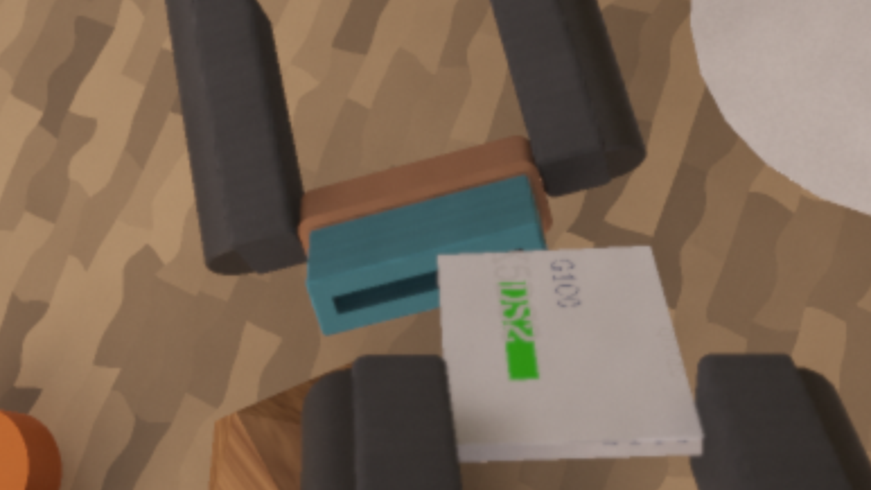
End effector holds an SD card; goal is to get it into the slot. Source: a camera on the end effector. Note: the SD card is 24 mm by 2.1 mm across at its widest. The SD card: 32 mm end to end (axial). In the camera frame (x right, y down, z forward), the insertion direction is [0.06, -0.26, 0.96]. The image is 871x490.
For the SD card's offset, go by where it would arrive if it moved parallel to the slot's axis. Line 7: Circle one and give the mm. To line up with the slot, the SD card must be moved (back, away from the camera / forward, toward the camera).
Back, away from the camera, 8 mm

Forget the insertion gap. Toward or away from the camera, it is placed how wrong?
Too much toward the camera

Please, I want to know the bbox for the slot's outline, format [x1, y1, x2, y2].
[331, 248, 528, 314]

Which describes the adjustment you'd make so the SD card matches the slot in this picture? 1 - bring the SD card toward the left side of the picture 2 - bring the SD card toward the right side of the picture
1

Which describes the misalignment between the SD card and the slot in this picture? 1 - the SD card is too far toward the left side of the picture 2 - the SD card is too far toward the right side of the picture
2

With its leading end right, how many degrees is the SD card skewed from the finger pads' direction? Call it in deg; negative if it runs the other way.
+2

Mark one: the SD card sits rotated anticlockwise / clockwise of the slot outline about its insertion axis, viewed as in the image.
clockwise

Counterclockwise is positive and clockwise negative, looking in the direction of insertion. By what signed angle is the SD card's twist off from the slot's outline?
-12°

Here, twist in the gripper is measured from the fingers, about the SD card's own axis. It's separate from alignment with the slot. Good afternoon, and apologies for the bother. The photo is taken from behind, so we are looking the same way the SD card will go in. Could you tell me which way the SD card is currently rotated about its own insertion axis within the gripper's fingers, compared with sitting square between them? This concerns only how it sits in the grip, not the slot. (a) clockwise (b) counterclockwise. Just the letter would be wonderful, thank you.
b

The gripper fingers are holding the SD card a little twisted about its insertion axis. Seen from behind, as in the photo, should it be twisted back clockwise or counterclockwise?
Clockwise

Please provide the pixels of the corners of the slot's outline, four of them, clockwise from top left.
(331,297), (522,248), (528,266), (337,314)

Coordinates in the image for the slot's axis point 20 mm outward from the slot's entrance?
(436,371)

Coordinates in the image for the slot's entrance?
(429,281)

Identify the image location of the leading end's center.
(543,257)

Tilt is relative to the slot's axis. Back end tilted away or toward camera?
away

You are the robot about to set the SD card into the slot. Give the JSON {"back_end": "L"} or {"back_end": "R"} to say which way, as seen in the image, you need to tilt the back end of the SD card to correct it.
{"back_end": "R"}

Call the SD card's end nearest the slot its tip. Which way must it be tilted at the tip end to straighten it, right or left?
left

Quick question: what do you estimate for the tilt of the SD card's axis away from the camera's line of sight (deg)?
34 degrees

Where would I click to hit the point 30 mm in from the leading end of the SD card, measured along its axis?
(572,436)
